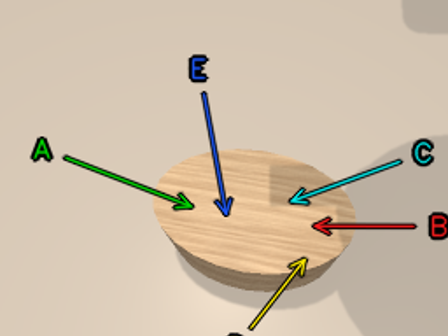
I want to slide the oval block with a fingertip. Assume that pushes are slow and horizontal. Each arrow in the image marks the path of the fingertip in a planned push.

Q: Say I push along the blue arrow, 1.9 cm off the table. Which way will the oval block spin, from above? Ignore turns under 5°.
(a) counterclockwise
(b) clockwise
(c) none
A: a
